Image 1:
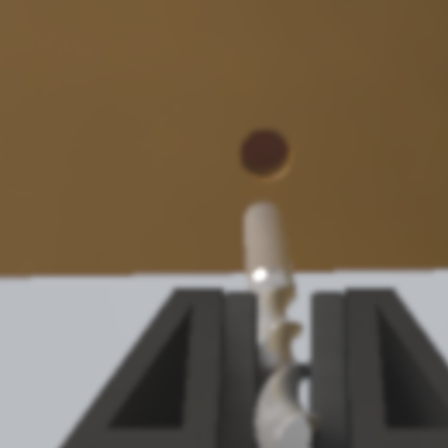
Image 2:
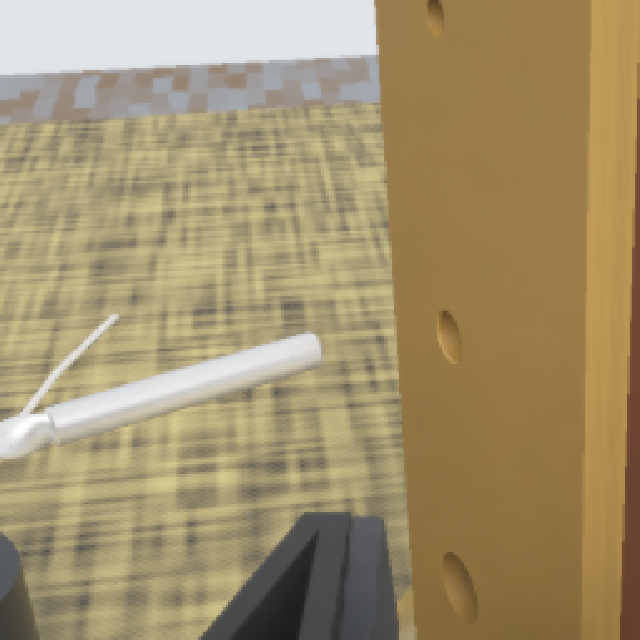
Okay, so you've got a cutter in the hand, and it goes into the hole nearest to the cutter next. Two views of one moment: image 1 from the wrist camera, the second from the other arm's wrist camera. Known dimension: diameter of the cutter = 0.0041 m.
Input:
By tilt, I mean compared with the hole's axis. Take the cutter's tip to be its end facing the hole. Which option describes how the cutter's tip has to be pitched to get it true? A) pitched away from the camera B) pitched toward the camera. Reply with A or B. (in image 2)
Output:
B
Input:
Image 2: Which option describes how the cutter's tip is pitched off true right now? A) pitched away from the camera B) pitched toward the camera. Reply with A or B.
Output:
A
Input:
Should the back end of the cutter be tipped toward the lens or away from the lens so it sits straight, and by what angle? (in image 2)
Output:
Away from the lens, 2°
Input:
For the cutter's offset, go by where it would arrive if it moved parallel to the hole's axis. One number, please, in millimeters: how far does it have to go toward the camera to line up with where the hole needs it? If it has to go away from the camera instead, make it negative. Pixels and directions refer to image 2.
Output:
+3.7 mm
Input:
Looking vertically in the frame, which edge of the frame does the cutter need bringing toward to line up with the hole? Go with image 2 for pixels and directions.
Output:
The bottom edge
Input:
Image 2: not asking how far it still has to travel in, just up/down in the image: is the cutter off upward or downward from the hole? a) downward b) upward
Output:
b
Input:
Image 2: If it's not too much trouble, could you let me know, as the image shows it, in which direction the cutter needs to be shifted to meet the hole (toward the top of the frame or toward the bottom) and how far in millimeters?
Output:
Toward the bottom of the frame, 2.1 mm
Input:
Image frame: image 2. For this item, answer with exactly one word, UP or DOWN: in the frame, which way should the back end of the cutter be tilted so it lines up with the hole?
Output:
UP
